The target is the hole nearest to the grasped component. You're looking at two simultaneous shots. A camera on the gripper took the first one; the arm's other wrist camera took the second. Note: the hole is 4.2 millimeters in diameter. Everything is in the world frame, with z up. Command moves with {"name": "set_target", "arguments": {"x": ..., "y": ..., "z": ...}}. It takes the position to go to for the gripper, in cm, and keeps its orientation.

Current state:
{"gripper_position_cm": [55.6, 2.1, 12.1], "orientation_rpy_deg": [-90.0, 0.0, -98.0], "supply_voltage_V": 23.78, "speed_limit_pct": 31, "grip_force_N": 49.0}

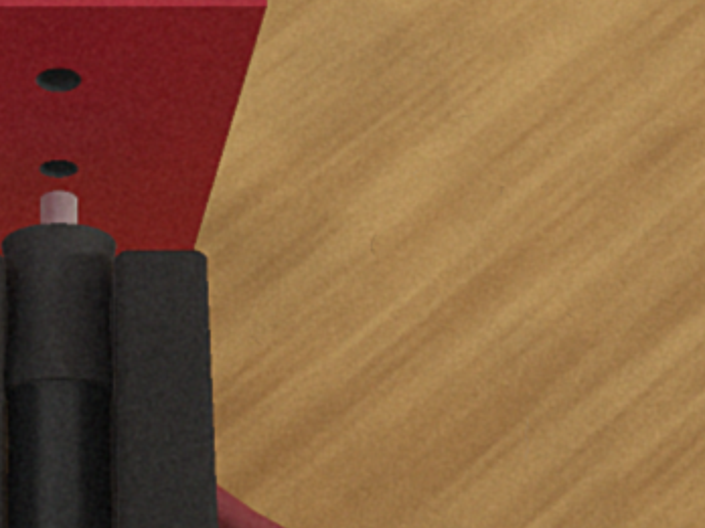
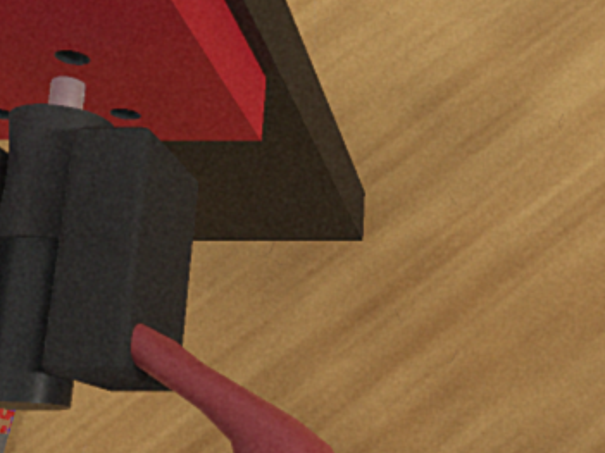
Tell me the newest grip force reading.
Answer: 49.0 N
